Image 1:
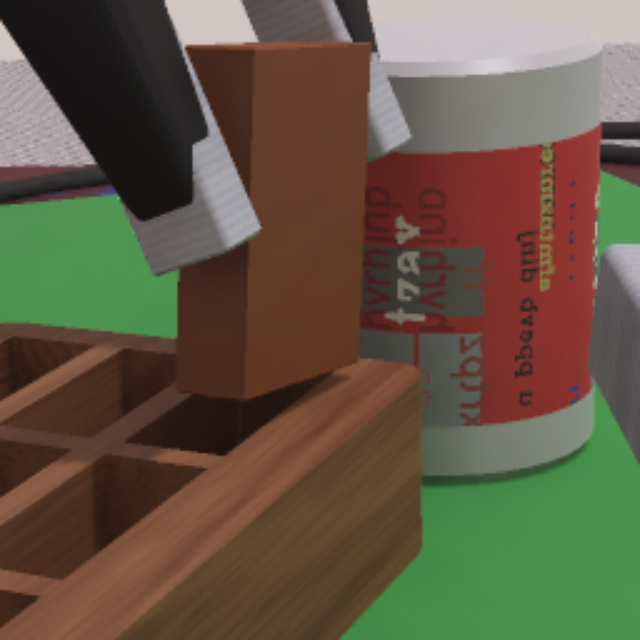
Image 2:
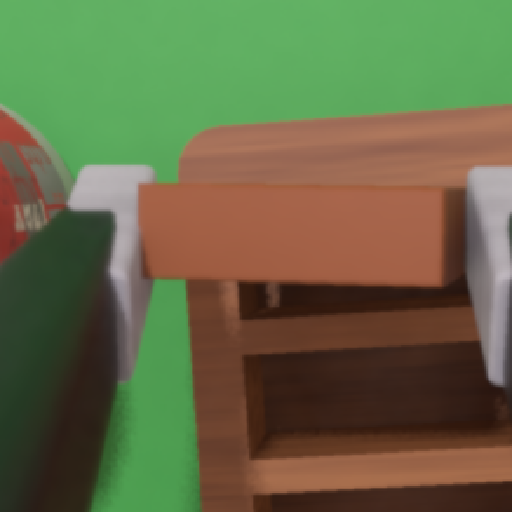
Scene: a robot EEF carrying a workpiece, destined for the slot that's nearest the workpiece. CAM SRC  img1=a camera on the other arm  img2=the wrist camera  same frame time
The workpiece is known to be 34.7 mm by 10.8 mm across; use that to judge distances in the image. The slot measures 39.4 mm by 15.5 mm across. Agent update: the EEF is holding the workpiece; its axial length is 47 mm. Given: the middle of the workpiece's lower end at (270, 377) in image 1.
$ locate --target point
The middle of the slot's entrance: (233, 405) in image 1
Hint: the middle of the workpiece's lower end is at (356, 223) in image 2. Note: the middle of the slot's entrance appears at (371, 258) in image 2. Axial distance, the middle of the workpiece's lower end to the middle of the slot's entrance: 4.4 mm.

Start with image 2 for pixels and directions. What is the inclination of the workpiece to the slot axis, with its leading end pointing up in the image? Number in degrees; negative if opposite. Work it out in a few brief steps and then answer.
Leading end at (356, 223)
30 mm back along its center line: (316, 229)
If it were straight, that would be at (347, 228)
The difference has a component of 1.1 px down in the image
At about 8.21 px/mm, that's 1.1 / 8.21 = 0.1 mm
Its tail end leans asin(0.1 / 30) = 0° that way
So: 0
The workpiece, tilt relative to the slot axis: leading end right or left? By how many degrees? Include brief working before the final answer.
Leading end at (356, 223)
30 mm back along its center line: (316, 229)
If it were straight, that would be at (347, 228)
The difference has a component of 31.5 px left
At about 8.21 px/mm, that's 31.5 / 8.21 = 3.8 mm
Its tail end leans asin(3.8 / 30) = 7° that way, so its leading end points right
So: right, 7°
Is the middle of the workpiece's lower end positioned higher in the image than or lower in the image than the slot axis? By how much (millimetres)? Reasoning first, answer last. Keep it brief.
Leading end at (356, 223), slot at (371, 258)
Gap along the axis ≈ 4.4 mm
Pushed straight in, it lands at (357, 223)
Its miss has a component of 35.7 px up in the image
Scale that way ≈ 6.92 px/mm
Offset = 35.7 / 6.92 = 5.2 mm
So: higher, 5.2 mm
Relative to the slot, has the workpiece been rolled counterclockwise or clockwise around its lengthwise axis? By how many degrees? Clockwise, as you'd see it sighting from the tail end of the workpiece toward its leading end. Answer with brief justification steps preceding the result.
Across its leading end, its midline runs from (355, 261) to (356, 185)
Matched to the slot, that would run from (358, 261) to (353, 185)
So it's rolled about 5° clockwise
So: clockwise, 5°
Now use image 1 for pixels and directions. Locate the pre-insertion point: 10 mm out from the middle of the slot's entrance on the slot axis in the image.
(230, 339)
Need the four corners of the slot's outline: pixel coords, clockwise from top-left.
(122, 442), (240, 361), (334, 371), (224, 456)
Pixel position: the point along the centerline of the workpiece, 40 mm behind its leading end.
(279, 97)
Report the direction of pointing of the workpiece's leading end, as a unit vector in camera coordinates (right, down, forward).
[-0.01, 0.98, 0.19]
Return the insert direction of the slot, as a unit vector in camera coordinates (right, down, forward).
[0.06, 0.95, 0.30]
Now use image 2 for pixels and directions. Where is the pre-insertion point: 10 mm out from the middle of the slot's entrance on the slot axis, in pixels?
(369, 262)
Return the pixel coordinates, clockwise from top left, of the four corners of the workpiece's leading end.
(237, 183), (480, 187), (478, 265), (236, 258)
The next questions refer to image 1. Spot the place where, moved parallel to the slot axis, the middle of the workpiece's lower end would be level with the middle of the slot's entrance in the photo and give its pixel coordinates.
(271, 405)
